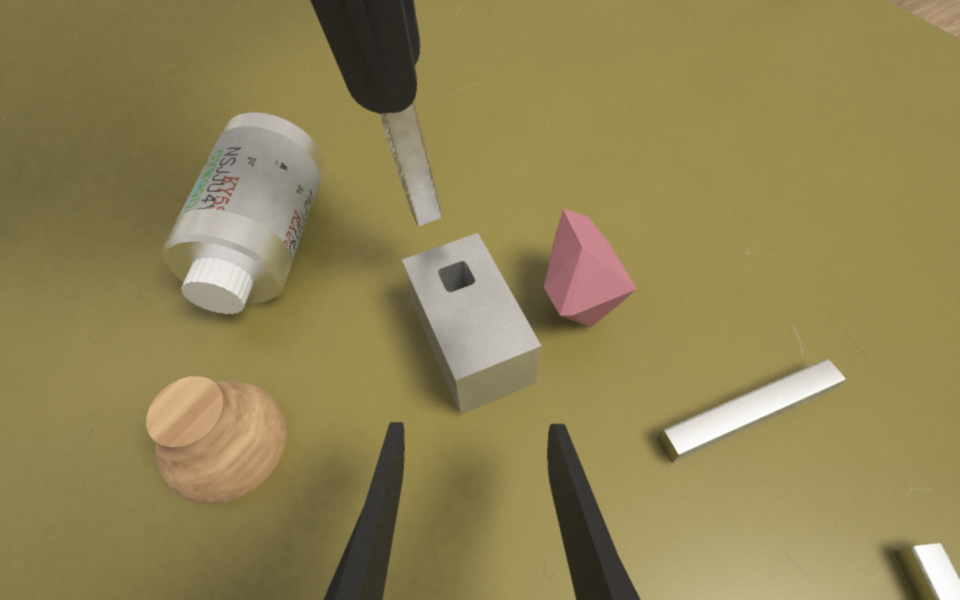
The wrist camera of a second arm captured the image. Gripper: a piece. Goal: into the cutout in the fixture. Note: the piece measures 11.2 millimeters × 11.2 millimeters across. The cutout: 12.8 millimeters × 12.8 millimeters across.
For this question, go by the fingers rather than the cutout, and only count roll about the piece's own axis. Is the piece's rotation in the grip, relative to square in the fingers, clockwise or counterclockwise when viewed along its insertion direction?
Counterclockwise
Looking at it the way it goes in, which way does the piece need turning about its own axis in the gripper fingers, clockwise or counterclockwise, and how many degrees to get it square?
22° clockwise
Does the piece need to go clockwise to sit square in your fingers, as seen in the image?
Yes
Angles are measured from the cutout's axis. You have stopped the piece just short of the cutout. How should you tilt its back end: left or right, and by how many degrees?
Right, 4°
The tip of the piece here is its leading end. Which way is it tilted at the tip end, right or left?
right
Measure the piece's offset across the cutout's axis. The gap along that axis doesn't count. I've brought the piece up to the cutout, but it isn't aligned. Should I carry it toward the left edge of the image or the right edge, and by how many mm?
The right edge, 8.8 mm
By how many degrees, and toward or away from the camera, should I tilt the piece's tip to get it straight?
3 degrees, toward the camera.
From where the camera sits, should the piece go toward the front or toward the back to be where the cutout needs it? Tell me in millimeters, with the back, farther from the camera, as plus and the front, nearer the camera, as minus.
-24.3 mm
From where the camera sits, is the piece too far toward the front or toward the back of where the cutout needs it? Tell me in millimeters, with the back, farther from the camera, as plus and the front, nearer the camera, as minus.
+24.3 mm
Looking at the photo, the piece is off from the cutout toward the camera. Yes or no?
No
